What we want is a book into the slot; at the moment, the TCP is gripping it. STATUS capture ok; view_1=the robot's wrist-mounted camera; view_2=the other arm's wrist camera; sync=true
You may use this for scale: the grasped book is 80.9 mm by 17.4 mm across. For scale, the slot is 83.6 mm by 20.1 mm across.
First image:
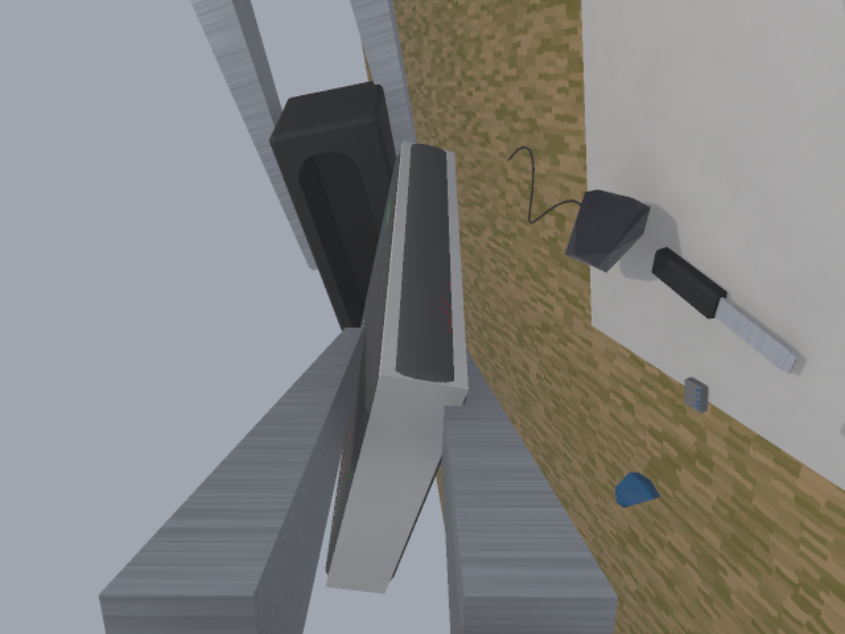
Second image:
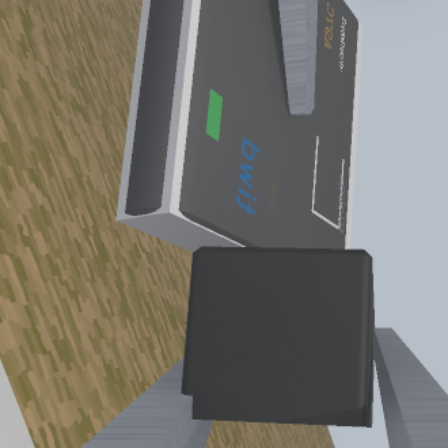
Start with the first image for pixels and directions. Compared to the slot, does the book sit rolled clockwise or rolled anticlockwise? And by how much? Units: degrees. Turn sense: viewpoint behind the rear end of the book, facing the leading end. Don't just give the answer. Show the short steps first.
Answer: Across its leading end, its midline runs from (379, 251) to (424, 260)
Matched to the slot, that would run from (379, 259) to (424, 252)
So it's rolled about 24° clockwise
Final answer: 24° clockwise
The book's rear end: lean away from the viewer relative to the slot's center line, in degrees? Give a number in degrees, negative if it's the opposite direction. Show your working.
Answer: Leading end at (401, 255)
50 mm back along its center line: (394, 361)
If it were straight, that would be at (397, 361)
The difference has a component of 0.8 px away from the viewer
At about 2.66 px/mm, that's 0.8 / 2.66 = 0.3 mm
Its rear end leans asin(0.3 / 50) = 0° that way
Final answer: 0
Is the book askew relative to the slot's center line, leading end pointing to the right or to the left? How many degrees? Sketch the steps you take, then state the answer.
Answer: Leading end at (401, 255)
50 mm back along its center line: (394, 361)
If it were straight, that would be at (397, 361)
The difference has a component of 3.1 px to the left
At about 3.72 px/mm, that's 3.1 / 3.72 = 0.8 mm
Its rear end leans asin(0.8 / 50) = 1° that way, so its leading end points to the right
Final answer: 1° right
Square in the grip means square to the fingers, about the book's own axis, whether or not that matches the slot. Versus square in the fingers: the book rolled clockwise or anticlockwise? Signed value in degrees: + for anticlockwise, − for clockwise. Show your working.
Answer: Across its leading end, its midline runs from (379, 251) to (424, 260)
Square in the fingers, that would run from (378, 255) to (424, 256)
So it's rolled about 12° clockwise
Final answer: -12
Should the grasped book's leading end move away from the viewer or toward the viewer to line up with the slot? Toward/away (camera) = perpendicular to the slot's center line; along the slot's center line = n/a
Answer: Away
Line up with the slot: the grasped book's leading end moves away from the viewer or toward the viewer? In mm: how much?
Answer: 10.4 mm away
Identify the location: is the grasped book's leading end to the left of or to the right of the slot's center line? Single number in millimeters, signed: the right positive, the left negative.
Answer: +14.8
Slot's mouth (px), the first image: (357, 262)
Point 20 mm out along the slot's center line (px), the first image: (352, 298)
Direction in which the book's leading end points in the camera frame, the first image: [0.02, -0.65, 0.76]
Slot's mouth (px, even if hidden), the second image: (318, 300)
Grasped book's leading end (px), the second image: (252, 264)
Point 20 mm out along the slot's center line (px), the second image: (321, 228)
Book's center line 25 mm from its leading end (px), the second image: (260, 175)
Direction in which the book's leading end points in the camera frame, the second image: [-0.06, 0.99, -0.16]
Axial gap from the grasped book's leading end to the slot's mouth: 8.0 mm
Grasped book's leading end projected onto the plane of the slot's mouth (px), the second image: (250, 294)
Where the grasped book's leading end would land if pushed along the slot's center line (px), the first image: (402, 242)
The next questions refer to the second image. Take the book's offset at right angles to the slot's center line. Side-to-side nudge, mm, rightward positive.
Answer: 18.0 mm
